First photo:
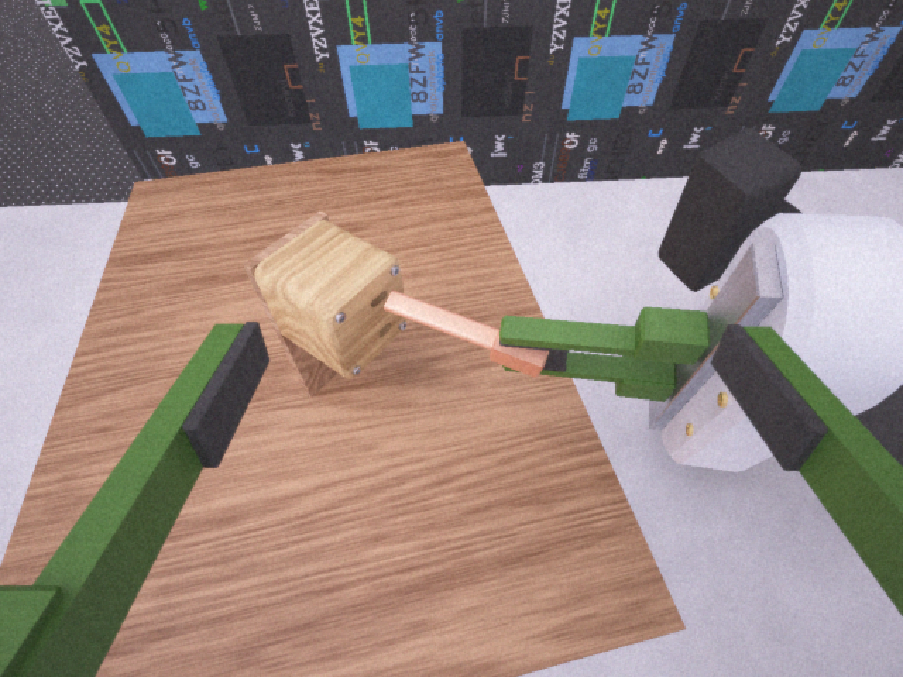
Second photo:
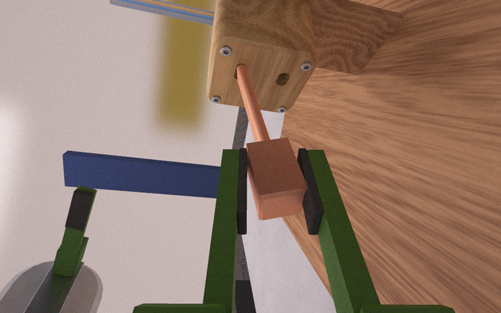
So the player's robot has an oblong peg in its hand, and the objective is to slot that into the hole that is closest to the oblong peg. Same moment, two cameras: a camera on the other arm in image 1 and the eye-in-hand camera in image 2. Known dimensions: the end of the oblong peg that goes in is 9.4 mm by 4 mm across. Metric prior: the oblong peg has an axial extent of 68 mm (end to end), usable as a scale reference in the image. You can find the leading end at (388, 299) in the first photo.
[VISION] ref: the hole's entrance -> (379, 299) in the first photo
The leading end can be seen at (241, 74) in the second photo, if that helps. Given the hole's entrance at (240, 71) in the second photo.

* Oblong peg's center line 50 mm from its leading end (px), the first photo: (503, 342)
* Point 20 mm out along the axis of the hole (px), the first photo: (417, 320)
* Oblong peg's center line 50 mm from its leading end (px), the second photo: (268, 159)
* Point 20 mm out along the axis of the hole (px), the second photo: (239, 107)
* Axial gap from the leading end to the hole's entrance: 3.3 mm
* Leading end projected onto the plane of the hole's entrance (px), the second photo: (241, 68)
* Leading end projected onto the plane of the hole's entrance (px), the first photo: (382, 296)
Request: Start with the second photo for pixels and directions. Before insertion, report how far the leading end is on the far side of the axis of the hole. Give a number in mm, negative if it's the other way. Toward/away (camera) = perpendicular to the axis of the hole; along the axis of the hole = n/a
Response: -2.0
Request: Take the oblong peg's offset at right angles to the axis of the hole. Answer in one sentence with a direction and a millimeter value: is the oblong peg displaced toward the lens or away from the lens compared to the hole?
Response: It is displaced 2.0 mm toward the lens.
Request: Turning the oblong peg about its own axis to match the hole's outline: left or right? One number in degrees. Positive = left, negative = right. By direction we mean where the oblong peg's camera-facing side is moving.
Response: -13.2
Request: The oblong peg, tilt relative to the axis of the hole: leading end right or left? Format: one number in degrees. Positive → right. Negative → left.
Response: -10.3
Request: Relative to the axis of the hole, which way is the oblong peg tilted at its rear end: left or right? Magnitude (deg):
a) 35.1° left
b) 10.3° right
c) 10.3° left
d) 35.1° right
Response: b
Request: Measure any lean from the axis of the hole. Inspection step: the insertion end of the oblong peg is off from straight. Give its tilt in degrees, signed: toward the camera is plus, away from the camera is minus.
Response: -13.7°
